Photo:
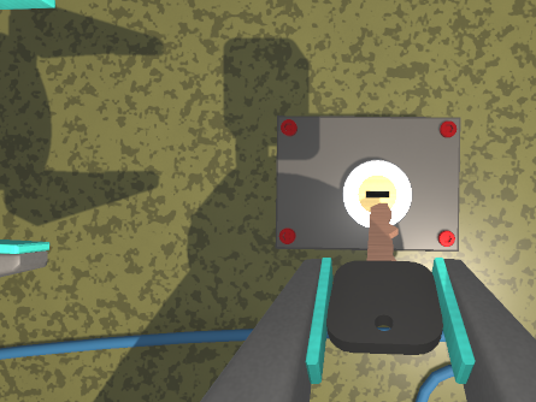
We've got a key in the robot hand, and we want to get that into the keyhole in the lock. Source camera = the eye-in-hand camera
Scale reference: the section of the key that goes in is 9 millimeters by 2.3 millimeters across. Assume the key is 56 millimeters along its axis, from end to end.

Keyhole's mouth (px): [377, 194]
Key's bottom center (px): [383, 205]
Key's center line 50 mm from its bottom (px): [383, 322]
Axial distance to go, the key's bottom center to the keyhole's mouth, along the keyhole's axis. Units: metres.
Hard to tell from nearly end-on: roughly 0.0060 to 0.0190 m. A look from the side would settle it.
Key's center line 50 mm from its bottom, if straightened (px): [395, 199]
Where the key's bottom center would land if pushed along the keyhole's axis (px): [382, 206]
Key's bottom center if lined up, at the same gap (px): [378, 193]
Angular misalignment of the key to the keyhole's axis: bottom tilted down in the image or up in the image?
Up
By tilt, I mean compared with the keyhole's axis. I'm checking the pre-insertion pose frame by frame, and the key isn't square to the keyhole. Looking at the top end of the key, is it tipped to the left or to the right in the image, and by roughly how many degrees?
To the left, about 2°
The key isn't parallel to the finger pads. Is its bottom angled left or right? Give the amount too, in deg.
Right, 3°
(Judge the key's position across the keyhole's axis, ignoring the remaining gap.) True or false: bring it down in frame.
False
